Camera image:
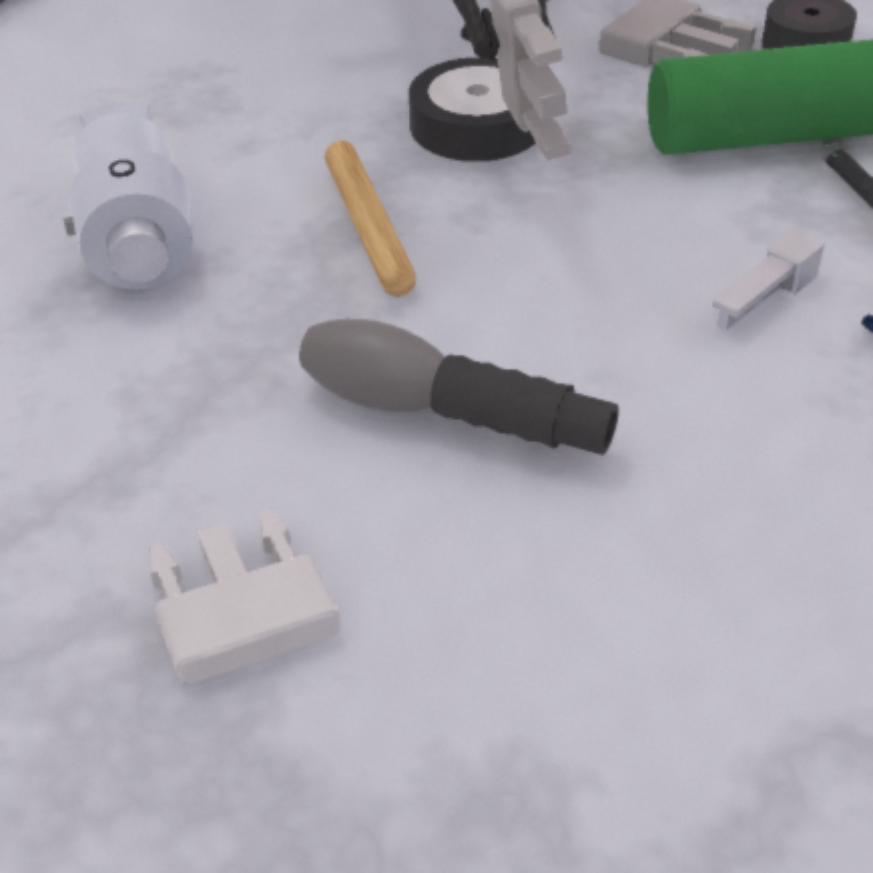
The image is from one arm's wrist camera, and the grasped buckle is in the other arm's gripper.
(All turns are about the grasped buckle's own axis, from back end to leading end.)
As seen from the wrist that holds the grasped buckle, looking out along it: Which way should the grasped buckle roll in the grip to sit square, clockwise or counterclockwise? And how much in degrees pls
counterclockwise, 20°
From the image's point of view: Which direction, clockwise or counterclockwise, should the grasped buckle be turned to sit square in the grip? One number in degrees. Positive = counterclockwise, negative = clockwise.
-20
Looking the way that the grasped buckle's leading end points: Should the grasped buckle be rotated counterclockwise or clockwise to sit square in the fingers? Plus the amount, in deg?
counterclockwise, 20°
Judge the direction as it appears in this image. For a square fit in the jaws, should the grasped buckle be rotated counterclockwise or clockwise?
clockwise
